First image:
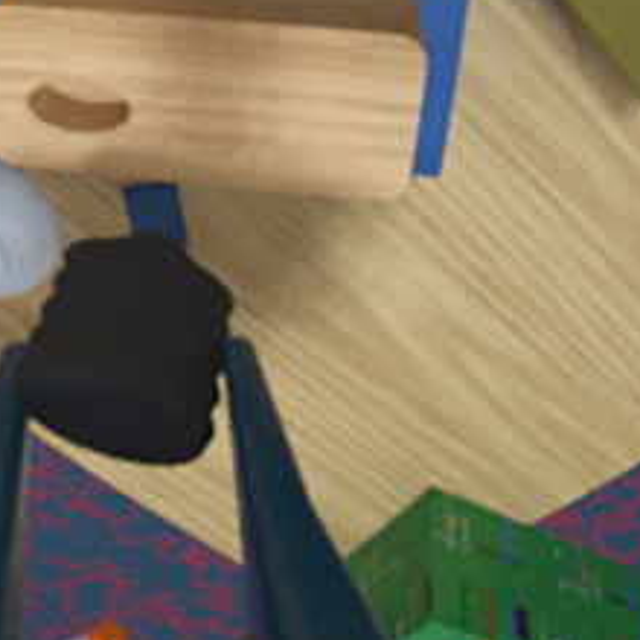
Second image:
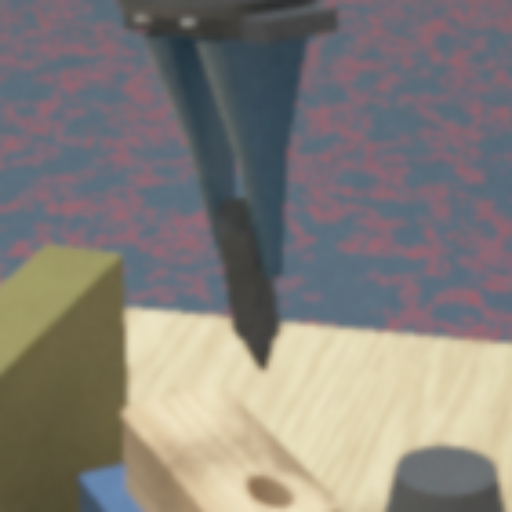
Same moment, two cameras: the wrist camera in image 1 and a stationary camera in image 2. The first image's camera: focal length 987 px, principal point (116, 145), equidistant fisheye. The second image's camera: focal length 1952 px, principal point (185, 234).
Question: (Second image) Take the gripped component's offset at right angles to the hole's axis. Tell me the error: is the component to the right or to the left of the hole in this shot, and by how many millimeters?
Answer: To the left, 1.5 millimeters
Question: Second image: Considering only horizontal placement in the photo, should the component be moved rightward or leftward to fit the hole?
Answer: It should be moved rightward.
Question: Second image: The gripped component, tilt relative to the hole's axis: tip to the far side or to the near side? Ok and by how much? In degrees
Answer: Far side, 1°
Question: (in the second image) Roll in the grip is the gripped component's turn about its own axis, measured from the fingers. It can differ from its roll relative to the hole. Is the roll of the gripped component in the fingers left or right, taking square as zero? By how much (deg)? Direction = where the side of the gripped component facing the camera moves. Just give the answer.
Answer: Left, 18°
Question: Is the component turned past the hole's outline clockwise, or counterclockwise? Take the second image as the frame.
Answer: clockwise
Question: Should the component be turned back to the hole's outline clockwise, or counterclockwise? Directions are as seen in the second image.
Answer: counterclockwise
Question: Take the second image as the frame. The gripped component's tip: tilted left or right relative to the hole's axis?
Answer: Right
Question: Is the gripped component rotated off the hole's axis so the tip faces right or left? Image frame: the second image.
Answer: Right
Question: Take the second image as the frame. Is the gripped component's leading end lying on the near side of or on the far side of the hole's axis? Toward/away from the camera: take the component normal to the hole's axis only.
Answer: Far side
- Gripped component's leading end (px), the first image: (161, 240)
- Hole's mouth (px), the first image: (76, 110)
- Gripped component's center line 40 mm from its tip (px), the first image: (117, 395)
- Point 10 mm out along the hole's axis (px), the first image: (63, 137)
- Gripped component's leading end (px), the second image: (262, 365)
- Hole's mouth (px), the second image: (269, 489)
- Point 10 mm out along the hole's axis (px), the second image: (269, 456)
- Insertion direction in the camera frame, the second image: [0.03, 0.92, 0.38]
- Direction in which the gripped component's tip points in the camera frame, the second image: [0.15, 0.91, 0.39]
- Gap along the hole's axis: 26.3 mm
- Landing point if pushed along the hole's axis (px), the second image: (263, 450)
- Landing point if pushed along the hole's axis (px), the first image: (185, 155)
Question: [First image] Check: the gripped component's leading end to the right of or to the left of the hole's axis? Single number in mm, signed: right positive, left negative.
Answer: +22.0
